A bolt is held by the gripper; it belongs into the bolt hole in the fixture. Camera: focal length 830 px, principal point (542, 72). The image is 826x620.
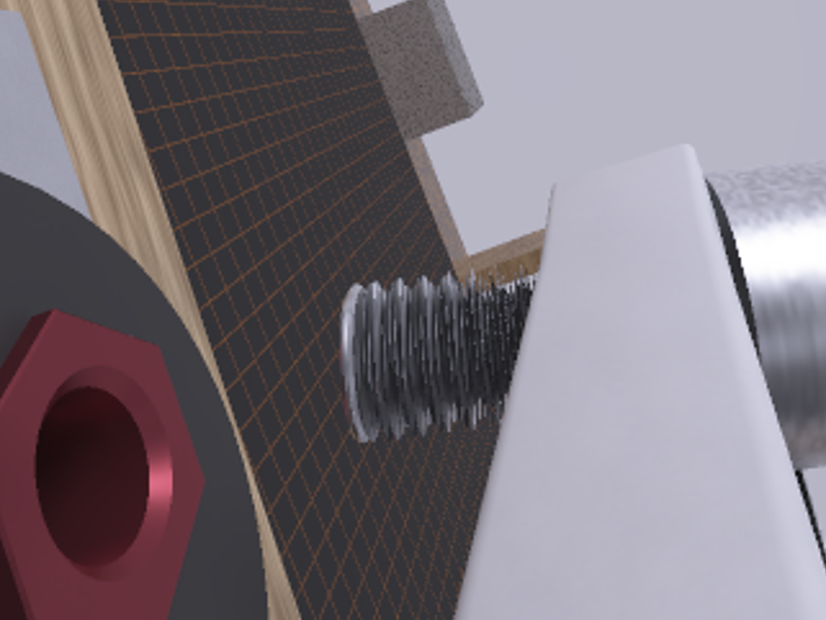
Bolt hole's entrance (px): (110, 467)
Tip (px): (354, 362)
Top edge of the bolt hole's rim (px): (94, 382)
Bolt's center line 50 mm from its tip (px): (736, 314)
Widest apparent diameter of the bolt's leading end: 149 px
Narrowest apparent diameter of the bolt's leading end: 27 px
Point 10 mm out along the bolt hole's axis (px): (184, 440)
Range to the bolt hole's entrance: 12.5 cm
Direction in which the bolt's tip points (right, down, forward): [-0.99, 0.10, -0.06]
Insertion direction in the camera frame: [-0.93, 0.36, 0.05]
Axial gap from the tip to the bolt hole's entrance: 31.1 mm
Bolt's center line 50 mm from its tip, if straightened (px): (723, 227)
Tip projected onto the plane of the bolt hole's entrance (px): (133, 443)
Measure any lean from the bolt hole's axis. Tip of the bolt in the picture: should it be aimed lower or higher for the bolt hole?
lower
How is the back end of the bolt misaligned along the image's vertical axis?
Tilted down
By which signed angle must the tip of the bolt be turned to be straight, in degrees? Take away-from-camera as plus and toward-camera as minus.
+9.8°
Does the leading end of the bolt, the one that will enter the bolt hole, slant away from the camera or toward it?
toward
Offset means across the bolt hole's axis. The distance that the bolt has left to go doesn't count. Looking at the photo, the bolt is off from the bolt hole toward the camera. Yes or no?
No
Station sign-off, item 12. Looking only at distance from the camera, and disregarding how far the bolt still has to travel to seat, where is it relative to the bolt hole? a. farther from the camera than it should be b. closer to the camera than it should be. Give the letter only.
a
